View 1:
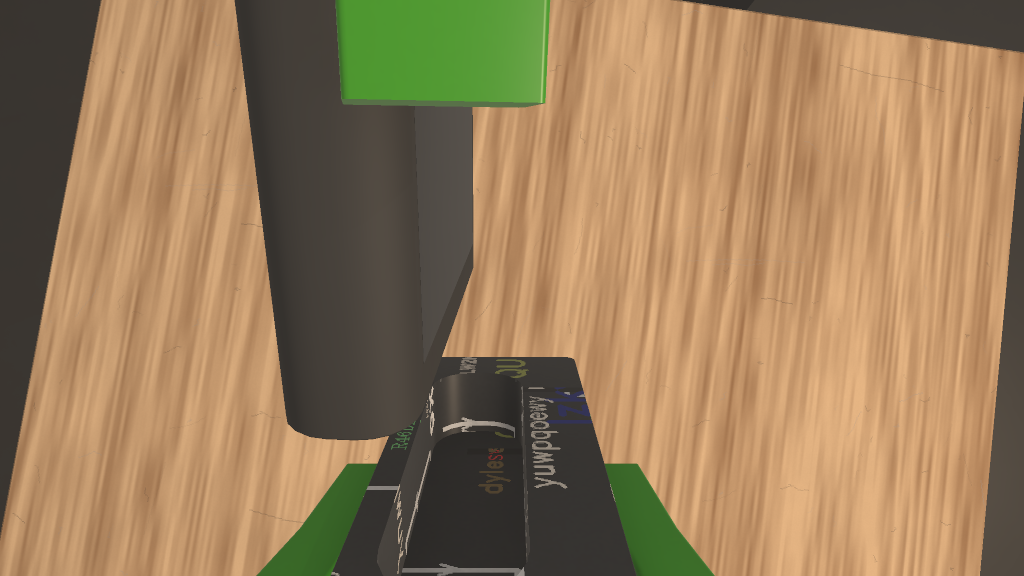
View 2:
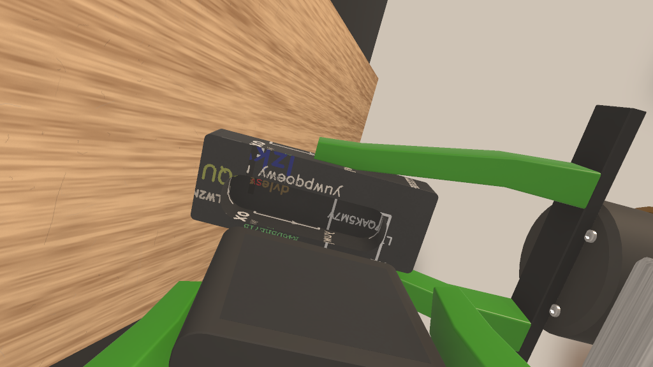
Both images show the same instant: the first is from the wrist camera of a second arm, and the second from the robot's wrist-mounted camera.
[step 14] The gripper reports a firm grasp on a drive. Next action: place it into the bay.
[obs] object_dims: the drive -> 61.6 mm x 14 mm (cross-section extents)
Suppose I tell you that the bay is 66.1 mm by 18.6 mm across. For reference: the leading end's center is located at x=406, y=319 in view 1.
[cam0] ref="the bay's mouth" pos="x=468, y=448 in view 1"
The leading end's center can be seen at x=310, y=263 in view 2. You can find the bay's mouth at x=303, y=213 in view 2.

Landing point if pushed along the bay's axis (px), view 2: x=314, y=236
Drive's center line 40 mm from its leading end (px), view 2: x=318, y=341
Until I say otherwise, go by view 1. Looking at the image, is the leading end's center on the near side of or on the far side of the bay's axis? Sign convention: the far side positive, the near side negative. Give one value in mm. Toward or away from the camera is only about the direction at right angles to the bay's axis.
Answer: -5.3
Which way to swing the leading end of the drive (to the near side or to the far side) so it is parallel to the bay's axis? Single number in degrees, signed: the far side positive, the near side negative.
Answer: -6
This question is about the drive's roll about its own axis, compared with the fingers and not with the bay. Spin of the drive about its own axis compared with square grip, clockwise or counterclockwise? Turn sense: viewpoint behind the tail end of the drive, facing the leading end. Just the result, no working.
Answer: Clockwise
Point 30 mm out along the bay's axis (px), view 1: x=465, y=267
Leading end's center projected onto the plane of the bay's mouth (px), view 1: x=412, y=468
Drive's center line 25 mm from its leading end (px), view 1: x=398, y=141
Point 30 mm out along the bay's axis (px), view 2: x=296, y=245
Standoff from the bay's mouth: 23.7 mm
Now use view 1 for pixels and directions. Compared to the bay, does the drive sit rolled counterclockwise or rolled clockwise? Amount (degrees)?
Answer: Clockwise, 3°
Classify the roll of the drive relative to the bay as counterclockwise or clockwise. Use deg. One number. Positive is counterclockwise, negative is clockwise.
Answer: -3
